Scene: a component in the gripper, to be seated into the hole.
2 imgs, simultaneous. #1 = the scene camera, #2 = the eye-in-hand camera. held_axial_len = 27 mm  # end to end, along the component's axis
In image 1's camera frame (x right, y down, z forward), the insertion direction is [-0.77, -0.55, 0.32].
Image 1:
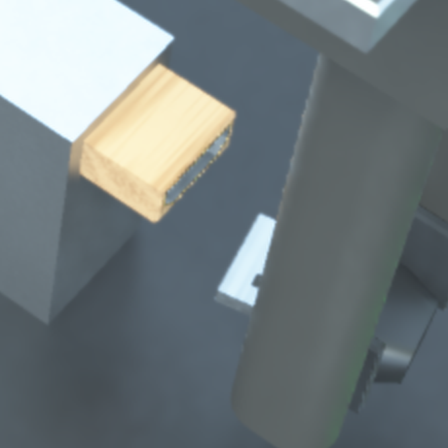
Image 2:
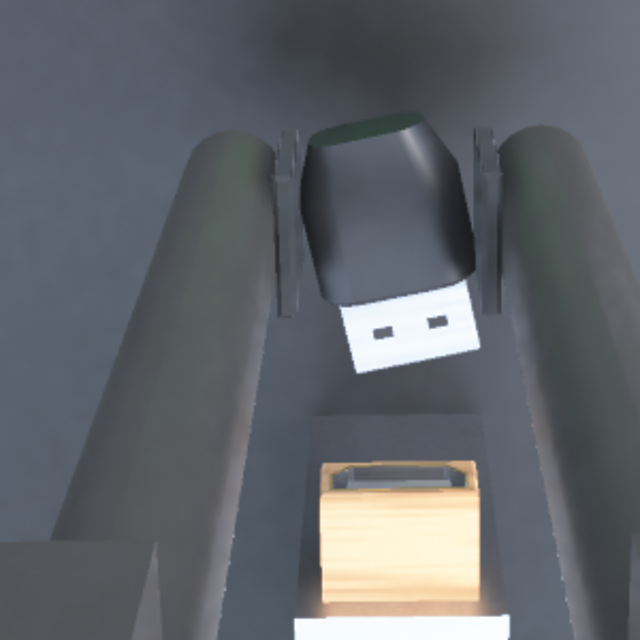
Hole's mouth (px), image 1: x=196, y=168
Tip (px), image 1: x=235, y=260
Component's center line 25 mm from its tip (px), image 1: x=406, y=336
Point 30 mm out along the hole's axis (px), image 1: x=382, y=290
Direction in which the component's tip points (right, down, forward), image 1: [-0.88, -0.41, 0.22]
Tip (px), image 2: x=418, y=353
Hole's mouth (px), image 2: x=398, y=477
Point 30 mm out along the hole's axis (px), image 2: x=394, y=216
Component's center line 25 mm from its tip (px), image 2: x=369, y=145
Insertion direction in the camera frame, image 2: [0.02, 0.96, 0.29]
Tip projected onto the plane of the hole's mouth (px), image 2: x=419, y=432
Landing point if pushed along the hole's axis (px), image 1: x=177, y=221
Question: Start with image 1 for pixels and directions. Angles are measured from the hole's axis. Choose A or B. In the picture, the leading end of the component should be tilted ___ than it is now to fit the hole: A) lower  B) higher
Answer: B
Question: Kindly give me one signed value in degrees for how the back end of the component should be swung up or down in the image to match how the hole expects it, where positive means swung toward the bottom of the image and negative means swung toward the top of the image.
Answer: +9°
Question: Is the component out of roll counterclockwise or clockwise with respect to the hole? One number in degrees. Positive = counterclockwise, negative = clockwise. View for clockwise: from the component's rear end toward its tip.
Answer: 0
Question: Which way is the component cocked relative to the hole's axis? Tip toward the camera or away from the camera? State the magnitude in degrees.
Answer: Toward, 7°
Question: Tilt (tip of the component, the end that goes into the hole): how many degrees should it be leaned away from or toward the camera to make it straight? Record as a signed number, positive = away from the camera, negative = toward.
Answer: 7°
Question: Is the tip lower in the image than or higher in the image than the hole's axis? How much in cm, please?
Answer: Lower, 0.74 cm
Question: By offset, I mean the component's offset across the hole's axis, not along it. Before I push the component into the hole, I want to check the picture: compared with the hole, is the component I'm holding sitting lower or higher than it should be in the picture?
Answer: lower
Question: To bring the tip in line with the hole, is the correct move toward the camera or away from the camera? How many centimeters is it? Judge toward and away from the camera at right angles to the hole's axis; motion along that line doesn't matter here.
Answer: Toward, 0.72 cm
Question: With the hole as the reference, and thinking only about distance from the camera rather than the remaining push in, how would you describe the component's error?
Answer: Further from the camera than the target
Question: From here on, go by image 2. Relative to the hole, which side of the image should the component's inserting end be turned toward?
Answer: Left
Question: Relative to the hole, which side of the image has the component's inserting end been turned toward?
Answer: Right
